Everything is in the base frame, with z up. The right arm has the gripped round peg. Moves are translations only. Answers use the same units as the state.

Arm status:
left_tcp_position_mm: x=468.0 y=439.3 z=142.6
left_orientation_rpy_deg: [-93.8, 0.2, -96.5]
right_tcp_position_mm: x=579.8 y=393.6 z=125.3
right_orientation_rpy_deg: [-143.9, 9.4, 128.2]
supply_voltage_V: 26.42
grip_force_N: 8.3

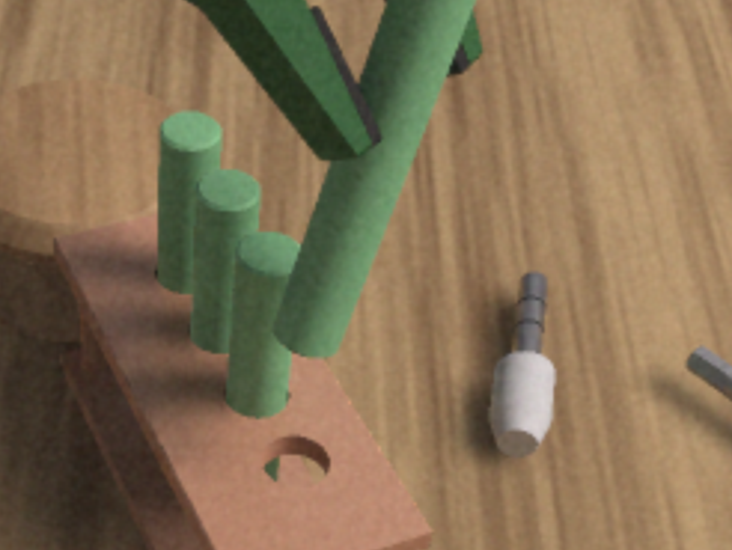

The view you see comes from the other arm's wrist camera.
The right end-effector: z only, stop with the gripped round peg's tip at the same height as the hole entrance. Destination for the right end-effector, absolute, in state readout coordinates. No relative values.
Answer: x=579.8 y=393.6 z=97.9
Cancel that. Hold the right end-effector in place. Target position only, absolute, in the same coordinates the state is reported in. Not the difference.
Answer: x=579.8 y=393.6 z=125.3
